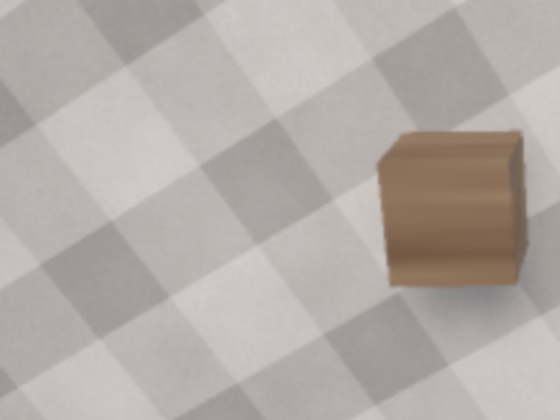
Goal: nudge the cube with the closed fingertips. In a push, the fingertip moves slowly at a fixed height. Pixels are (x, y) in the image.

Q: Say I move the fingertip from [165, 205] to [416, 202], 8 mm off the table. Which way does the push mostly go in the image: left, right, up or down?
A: right

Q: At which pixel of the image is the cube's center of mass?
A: [457, 206]

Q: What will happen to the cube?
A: It slides along with almost no turn.
